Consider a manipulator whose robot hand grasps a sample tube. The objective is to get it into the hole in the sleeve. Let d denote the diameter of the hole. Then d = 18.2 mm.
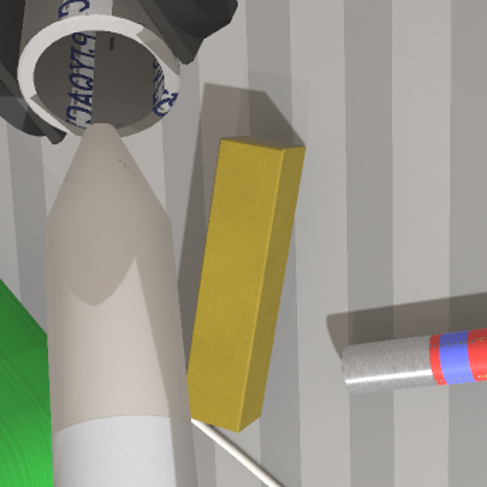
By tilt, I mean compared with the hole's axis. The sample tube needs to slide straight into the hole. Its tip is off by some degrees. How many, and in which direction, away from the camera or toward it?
11 degrees, toward the camera.
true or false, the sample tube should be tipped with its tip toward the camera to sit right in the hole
false
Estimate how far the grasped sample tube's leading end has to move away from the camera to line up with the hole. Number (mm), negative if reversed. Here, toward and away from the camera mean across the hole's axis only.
-1.9
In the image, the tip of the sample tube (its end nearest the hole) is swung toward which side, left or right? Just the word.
left
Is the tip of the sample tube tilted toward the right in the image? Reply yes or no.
no
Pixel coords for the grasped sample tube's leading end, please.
[100, 131]
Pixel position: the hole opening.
[99, 82]
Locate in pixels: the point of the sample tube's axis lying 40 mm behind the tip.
[120, 412]
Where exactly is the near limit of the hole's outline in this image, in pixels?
[101, 30]
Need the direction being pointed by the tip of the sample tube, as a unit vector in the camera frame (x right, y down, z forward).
[-0.09, -0.92, 0.37]
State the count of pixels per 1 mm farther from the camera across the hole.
5.5
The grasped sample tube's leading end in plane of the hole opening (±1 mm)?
No
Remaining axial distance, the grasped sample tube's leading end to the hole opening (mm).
7.4 mm
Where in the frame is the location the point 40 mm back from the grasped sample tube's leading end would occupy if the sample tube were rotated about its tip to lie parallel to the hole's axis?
[88, 385]
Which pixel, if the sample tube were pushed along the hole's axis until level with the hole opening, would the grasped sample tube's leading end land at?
[102, 93]
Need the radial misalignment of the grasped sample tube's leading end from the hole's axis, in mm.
2.0 mm
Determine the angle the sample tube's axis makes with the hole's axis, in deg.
13°
